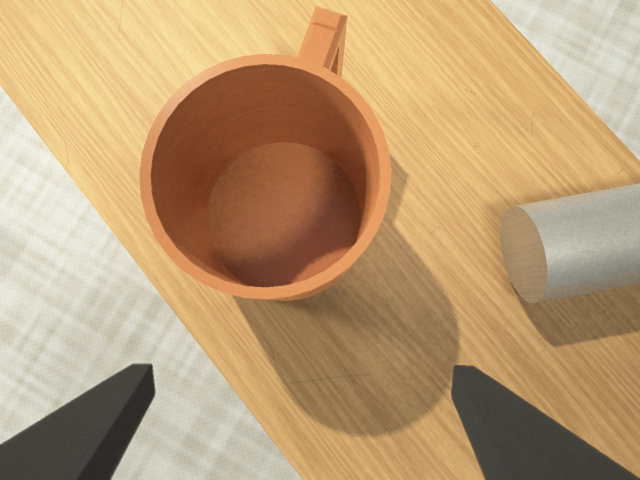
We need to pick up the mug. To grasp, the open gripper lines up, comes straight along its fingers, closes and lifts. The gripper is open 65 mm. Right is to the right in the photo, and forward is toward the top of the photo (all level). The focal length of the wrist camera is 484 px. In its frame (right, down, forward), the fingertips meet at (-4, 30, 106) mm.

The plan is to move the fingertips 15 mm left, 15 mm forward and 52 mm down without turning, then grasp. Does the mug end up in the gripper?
No.

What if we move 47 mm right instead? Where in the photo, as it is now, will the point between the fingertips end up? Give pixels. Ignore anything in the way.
(519, 379)

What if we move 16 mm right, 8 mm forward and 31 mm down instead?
(362, 333)
